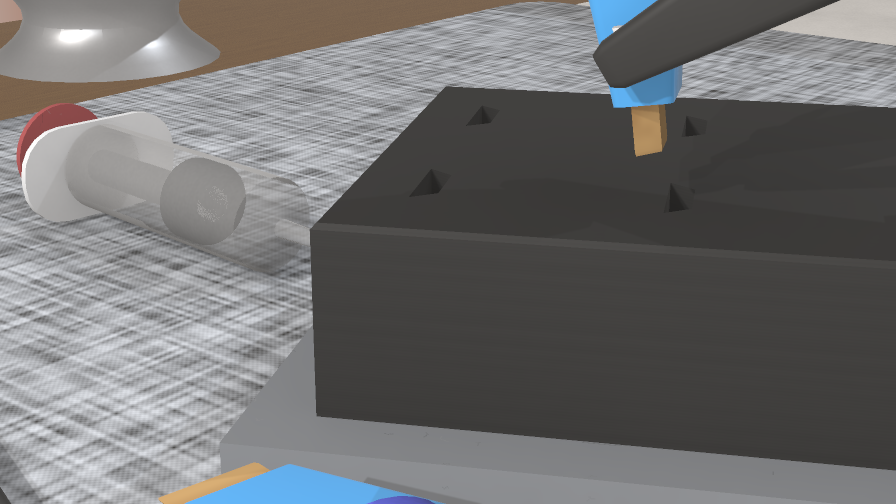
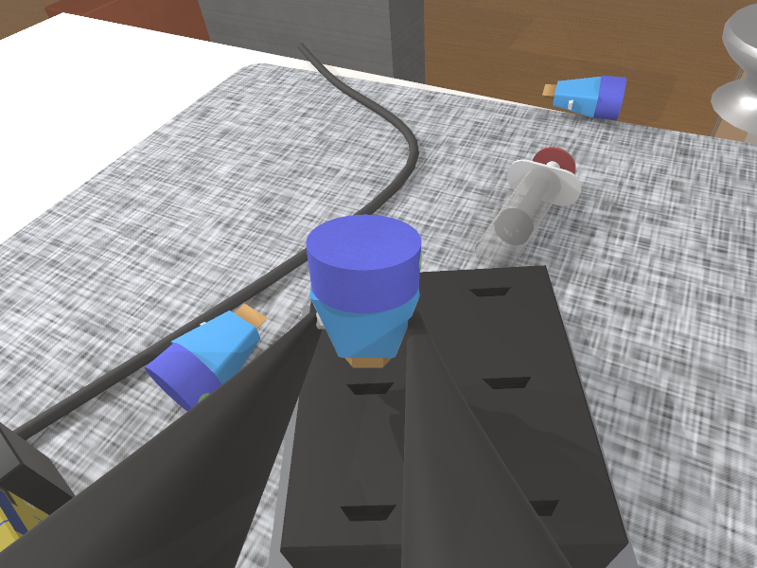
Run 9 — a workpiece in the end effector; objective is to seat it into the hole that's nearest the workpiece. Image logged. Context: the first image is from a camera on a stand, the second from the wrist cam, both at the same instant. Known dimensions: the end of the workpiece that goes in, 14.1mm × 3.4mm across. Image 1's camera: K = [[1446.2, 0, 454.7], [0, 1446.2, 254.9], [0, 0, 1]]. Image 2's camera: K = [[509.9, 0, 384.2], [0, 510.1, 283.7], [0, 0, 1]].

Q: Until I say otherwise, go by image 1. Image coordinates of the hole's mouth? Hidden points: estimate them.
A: x=680, y=198

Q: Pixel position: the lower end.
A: x=652, y=146

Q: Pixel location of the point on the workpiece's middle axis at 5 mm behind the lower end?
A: x=649, y=111

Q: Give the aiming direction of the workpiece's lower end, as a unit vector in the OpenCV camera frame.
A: [0.11, 0.96, 0.24]

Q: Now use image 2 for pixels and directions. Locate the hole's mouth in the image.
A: x=370, y=388

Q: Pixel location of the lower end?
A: x=367, y=363

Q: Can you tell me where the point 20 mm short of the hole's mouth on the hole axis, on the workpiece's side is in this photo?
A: x=363, y=350

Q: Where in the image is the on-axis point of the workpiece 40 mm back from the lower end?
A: x=364, y=255

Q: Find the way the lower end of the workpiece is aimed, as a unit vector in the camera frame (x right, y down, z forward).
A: [0.00, 0.76, 0.65]

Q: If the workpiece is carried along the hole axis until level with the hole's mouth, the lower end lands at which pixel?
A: x=370, y=376

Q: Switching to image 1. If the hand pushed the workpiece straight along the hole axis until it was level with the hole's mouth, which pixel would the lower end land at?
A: x=650, y=196

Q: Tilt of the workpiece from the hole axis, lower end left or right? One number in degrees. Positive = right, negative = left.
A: 7

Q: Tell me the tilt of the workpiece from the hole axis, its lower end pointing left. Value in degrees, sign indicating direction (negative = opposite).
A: -7

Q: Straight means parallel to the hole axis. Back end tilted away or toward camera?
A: away

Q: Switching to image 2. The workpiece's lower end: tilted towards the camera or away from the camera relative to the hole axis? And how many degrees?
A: towards, 7°

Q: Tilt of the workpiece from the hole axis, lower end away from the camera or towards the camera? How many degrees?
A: towards, 7°
